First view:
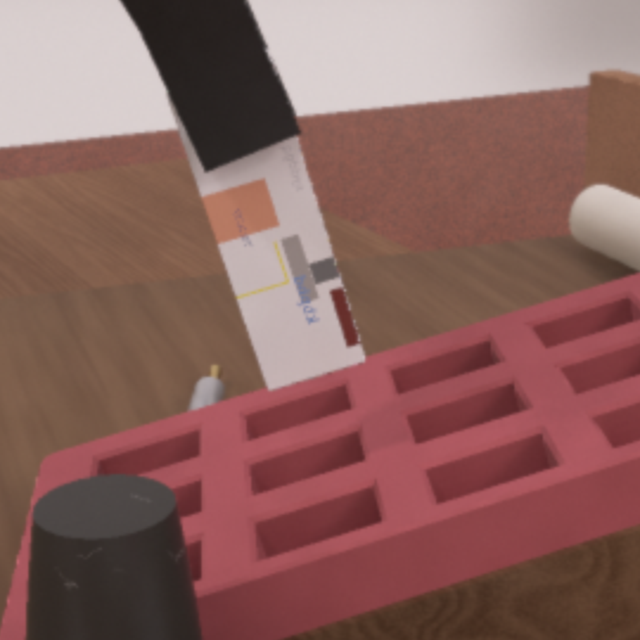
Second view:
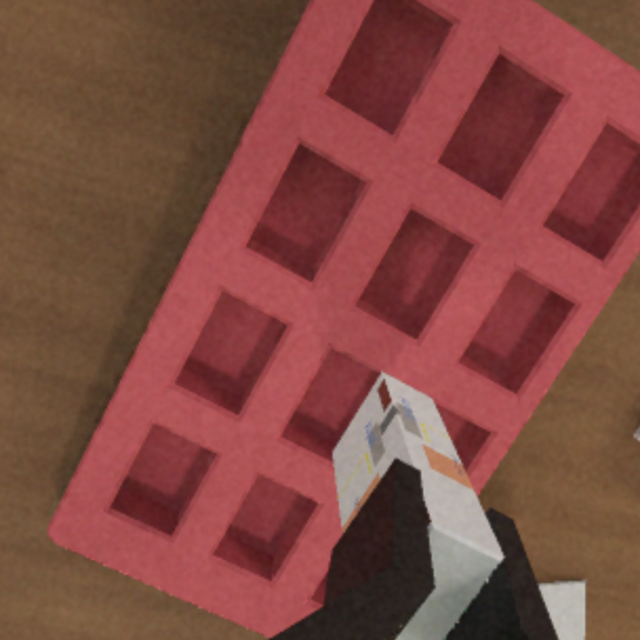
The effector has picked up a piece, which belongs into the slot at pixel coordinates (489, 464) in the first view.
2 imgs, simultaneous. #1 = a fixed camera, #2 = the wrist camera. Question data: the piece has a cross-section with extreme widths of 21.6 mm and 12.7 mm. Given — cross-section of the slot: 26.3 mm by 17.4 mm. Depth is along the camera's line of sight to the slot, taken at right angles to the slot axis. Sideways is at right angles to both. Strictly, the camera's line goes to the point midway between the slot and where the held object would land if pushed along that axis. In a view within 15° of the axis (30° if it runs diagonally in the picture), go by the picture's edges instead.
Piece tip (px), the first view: (315,366)
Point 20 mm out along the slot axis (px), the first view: (466,380)
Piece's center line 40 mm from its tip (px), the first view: (260,197)
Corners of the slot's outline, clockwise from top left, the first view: (423,465), (539,428), (559,463), (436,501)
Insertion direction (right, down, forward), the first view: [0.25, 0.90, 0.36]
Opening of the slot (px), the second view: (516,334)
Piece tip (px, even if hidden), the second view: (381,424)
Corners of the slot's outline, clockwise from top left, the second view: (516,270), (576,305), (517,395), (458,363)
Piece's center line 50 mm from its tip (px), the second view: (412,537)
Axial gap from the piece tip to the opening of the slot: 23.4 mm
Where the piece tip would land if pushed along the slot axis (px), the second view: (374,391)
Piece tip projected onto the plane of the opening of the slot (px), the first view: (345,458)
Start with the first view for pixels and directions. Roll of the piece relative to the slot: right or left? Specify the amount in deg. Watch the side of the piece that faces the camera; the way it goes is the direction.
Left, 1°
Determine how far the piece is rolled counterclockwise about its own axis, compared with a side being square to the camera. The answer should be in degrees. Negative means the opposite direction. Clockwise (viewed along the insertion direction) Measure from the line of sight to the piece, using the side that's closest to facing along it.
-3
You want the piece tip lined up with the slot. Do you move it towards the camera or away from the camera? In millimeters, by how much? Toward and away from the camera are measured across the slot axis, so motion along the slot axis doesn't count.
Towards, 22.8 mm
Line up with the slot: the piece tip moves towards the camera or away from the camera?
Towards
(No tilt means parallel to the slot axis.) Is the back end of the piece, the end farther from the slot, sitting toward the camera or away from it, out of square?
Toward the camera
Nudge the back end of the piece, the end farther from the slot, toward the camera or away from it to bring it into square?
Away from it
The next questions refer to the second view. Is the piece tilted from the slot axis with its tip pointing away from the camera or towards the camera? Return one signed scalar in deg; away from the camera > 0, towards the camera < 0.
-2
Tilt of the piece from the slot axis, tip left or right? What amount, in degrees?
Left, 1°
